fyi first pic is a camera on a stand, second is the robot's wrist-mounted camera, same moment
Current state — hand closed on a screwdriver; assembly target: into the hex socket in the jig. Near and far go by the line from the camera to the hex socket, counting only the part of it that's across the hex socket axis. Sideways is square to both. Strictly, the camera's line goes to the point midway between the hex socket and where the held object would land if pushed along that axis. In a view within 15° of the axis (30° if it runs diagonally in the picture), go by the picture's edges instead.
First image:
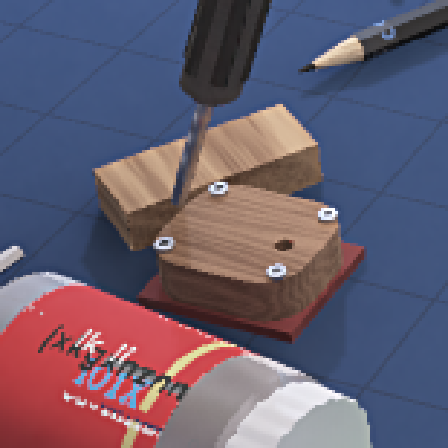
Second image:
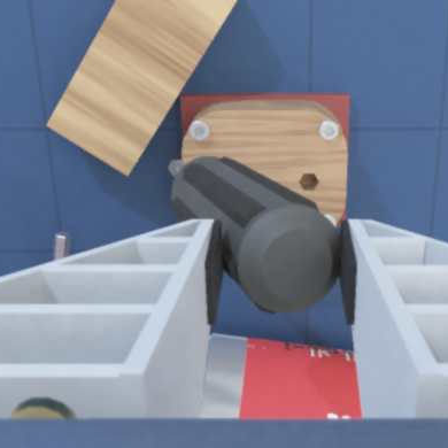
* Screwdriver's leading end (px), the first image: [177, 202]
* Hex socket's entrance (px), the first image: [283, 245]
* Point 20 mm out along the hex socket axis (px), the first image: [276, 189]
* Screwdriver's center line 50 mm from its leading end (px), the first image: [215, 68]
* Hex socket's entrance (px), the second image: [308, 182]
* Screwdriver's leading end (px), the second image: [176, 167]
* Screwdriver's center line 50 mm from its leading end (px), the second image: [214, 198]
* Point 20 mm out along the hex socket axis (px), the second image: [311, 204]
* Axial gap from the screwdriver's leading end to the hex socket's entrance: 1.9 mm
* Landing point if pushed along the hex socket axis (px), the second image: [177, 165]
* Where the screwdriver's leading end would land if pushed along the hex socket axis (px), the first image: [178, 207]
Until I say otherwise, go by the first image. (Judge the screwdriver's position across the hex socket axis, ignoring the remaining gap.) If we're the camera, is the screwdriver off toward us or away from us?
away from us
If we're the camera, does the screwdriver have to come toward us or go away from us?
toward us
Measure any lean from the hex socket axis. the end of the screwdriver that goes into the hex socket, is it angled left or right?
left
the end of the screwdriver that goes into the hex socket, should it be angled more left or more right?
right
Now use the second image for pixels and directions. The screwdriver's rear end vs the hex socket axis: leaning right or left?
Right
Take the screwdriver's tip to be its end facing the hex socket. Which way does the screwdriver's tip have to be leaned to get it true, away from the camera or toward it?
Toward
